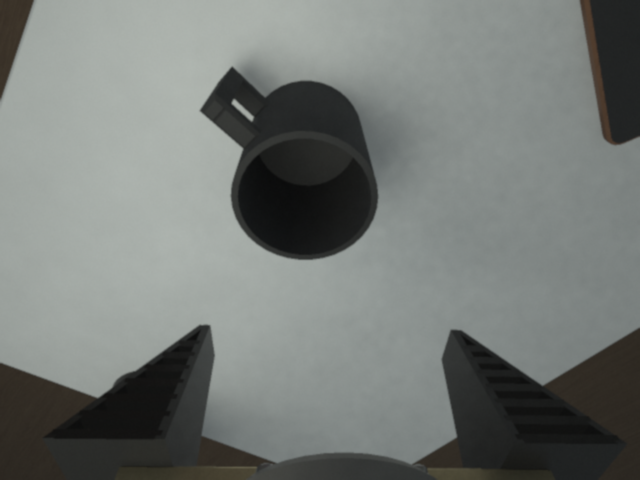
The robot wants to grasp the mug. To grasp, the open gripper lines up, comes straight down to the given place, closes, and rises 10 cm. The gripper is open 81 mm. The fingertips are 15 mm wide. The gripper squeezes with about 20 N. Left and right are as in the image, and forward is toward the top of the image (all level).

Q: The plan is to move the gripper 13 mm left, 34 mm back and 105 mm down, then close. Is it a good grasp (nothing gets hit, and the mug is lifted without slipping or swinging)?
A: No
